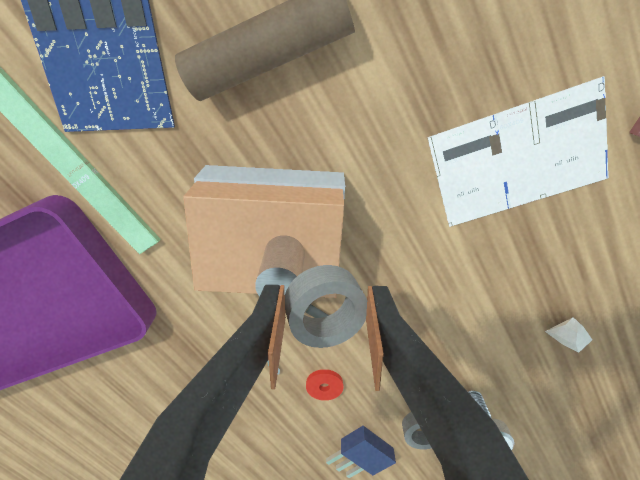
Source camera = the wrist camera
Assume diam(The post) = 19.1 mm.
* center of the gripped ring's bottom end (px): (321, 297)
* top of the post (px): (278, 287)
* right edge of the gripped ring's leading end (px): (357, 295)
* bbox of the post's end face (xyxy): [255, 267, 301, 305]
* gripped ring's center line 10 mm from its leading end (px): (328, 313)
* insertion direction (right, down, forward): [0.02, -0.46, 0.89]
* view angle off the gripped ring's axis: 39°
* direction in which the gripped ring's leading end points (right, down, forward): [-0.24, -0.46, 0.85]
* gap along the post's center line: 0.0072 m
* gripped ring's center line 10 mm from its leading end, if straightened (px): (321, 313)
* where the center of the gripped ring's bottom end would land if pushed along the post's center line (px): (321, 287)

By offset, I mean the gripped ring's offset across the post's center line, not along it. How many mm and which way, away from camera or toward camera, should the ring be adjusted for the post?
2.0 mm away from the camera.

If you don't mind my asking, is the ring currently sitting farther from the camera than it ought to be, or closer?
closer
